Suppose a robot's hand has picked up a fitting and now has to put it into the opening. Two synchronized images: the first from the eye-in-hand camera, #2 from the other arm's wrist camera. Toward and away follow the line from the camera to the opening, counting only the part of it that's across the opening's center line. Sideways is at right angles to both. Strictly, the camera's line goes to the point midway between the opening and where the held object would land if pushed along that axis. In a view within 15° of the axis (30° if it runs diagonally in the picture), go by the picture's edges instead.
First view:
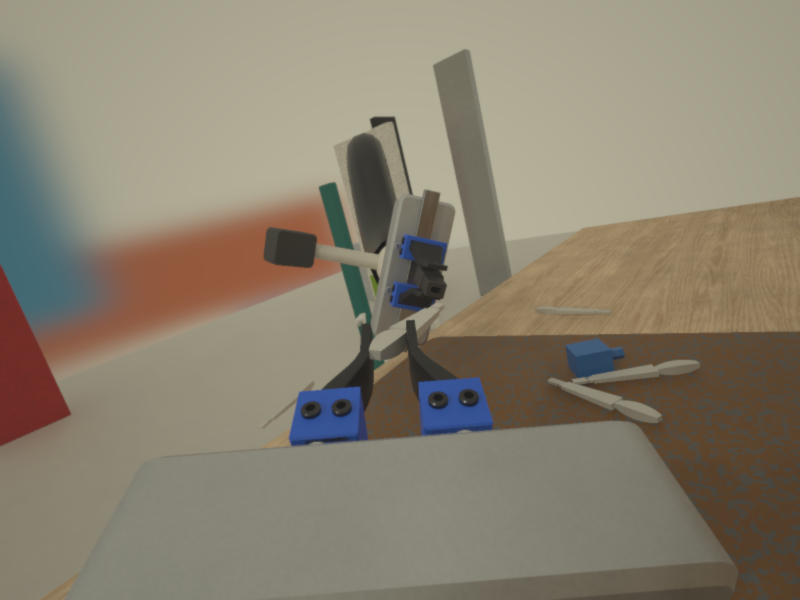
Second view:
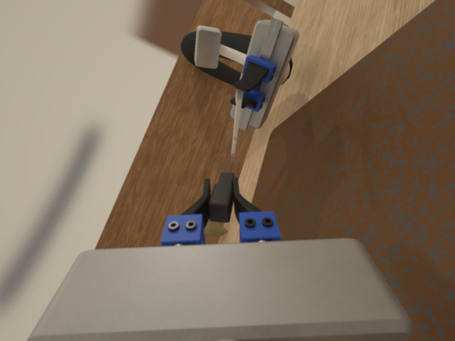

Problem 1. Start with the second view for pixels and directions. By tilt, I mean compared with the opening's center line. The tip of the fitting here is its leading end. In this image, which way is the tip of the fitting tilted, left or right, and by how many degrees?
Right, 7 degrees

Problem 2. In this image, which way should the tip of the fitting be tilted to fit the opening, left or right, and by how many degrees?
Left, 7 degrees

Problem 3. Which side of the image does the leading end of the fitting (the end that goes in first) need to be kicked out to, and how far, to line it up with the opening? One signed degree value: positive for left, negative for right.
7°

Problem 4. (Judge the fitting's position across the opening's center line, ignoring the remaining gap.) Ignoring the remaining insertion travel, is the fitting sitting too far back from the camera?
No.

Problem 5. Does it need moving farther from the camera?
Yes.

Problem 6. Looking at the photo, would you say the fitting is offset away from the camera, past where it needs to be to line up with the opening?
No

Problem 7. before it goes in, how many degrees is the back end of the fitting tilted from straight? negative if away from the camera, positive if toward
+26°

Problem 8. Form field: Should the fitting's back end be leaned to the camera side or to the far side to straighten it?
The back end should be leaned 26° to the far side.

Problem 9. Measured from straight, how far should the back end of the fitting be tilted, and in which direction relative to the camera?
26°, away from the camera
